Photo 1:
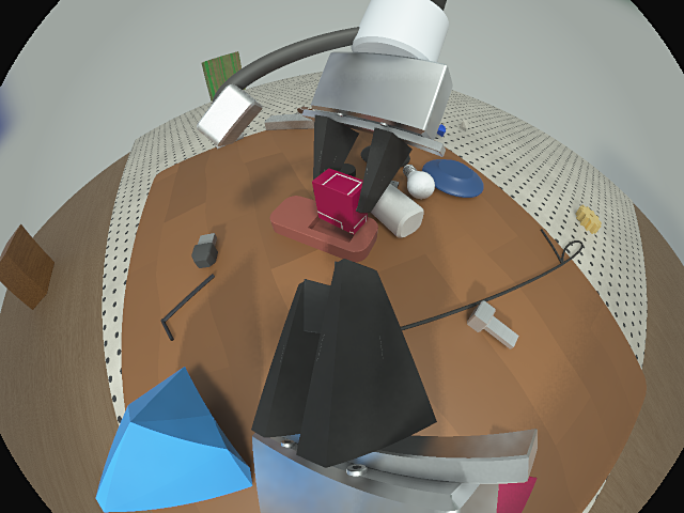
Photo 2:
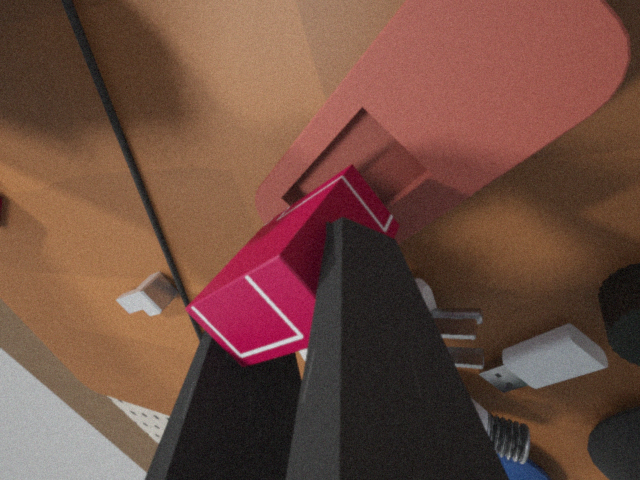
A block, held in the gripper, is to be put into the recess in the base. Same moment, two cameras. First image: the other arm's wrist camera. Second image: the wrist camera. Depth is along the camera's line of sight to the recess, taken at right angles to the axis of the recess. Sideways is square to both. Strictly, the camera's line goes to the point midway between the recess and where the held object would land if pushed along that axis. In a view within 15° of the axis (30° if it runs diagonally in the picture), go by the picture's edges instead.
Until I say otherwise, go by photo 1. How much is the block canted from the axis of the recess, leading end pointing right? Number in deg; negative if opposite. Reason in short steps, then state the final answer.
Leading end at [343, 218]
30 mm back along its center line: [340, 188]
If it were straight, that would be at [341, 187]
The difference has a component of 1.8 px left
At about 1.44 px/mm, that's 1.8 / 1.44 = 1.2 mm
Its back end leans asin(1.2 / 30) = 2° that way, so its leading end points right
So: 2

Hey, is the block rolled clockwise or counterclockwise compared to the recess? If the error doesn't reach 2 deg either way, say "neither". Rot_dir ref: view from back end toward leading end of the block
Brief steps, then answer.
Across its leading end, its midline runs from [326, 211] to [361, 227]
Matched to the recess, that would run from [324, 213] to [362, 225]
So it's rolled about 9° clockwise
So: clockwise

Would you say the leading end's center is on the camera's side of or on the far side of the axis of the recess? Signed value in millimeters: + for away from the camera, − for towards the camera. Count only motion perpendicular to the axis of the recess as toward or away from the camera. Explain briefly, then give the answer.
Photo 1: leading end at [343, 218], recess at [334, 225]
Photo 2: leading end at [327, 223], recess at [348, 187]
Let g be the gap along the axis, d the offset away from photo 1's camera, and s the offset to the right in photo 1
s ≈ 6.9 mm
In photo 1 it looks 4.6 mm out along the axis: 0.71 g + 0.7 d - 0.02 s = 4.6
In photo 2 it looks 0.4 mm across the axis (right is positive): 0.95 d + 0.31 s = 0.4
Solving: g = 8.5 mm, d = -1.8 mm
So: -1.8

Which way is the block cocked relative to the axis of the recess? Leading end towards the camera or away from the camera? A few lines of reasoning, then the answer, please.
Leading end at [343, 218]
30 mm back along its center line: [340, 188]
If it were straight, that would be at [341, 187]
The difference has a component of 0.7 px towards the camera
At about 0.83 px/mm, that's 0.7 / 0.83 = 0.8 mm
Its back end leans asin(0.8 / 30) = 2° that way, so its leading end points away from the camera
So: away
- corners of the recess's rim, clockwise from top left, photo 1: [321, 210], [361, 223], [349, 242], [307, 227]
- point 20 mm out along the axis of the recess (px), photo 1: [333, 206]
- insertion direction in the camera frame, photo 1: [0.02, 0.60, 0.80]
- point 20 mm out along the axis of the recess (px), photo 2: [321, 230]
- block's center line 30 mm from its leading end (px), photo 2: [273, 298]
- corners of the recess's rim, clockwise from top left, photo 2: [362, 106], [433, 175], [338, 248], [280, 198]
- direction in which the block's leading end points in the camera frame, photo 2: [0.40, -0.55, 0.74]
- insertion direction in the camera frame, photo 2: [0.37, -0.59, 0.72]
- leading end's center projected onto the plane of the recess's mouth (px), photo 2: [338, 206]
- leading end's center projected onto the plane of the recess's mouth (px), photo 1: [343, 226]

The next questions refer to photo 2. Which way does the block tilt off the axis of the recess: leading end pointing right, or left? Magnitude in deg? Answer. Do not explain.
right, 2 deg

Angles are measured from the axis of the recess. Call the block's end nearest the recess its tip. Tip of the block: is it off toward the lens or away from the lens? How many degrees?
Away from the lens, 2°

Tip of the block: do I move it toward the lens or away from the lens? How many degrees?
Toward the lens, 2°
